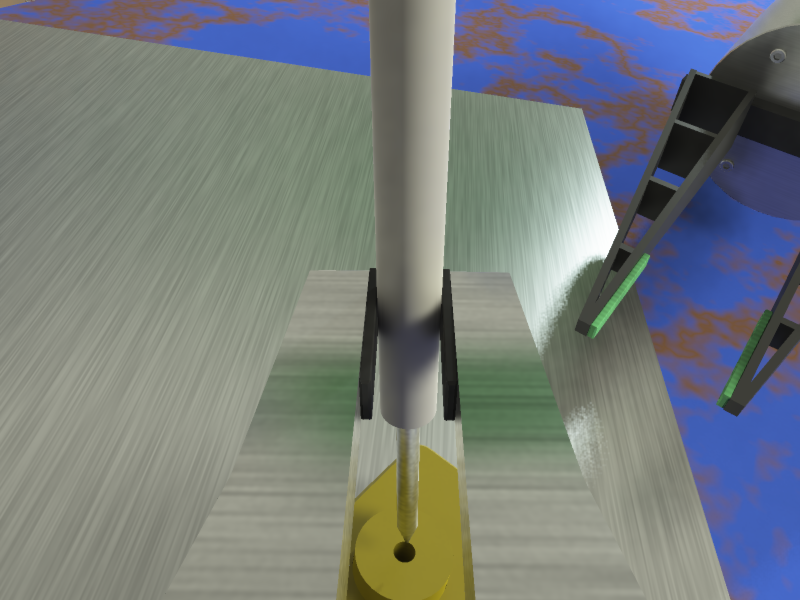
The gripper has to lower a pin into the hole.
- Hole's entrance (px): (404, 551)
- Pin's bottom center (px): (407, 541)
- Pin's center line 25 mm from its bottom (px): (408, 436)
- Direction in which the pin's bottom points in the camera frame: [-0.01, 0.79, 0.61]
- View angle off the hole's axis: 28 deg
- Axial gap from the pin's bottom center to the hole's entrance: 3 mm
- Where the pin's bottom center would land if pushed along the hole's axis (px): (404, 552)
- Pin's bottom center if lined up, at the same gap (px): (407, 541)

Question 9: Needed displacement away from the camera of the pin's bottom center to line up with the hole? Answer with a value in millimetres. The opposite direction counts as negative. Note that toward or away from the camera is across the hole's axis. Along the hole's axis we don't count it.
0

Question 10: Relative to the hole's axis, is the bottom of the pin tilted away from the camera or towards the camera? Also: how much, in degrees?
2 deg towards

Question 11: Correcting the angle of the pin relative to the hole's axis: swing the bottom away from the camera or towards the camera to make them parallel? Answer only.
Away
